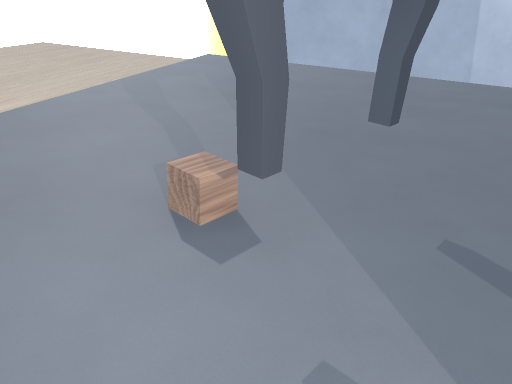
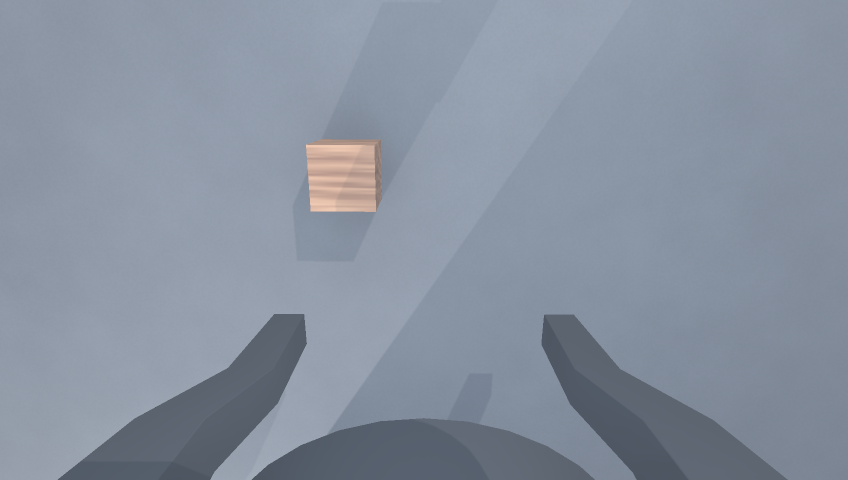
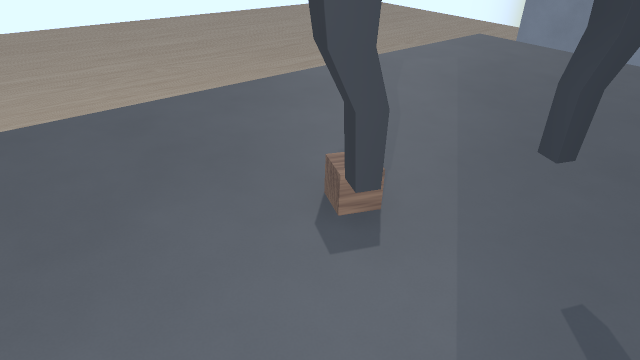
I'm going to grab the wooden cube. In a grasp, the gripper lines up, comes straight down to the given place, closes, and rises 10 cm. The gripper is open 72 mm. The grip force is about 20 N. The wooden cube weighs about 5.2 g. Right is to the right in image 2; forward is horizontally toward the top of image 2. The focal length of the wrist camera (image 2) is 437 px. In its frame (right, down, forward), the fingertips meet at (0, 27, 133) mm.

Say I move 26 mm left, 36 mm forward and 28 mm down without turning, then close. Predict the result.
It's held firmly, and lifts cleanly.

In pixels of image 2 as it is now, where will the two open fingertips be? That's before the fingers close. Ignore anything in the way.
(241, 194) and (452, 194)

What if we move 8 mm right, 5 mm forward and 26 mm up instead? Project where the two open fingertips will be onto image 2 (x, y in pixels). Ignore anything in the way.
(309, 363) and (605, 363)

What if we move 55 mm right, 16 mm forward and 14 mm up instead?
(496, 301) and (771, 302)
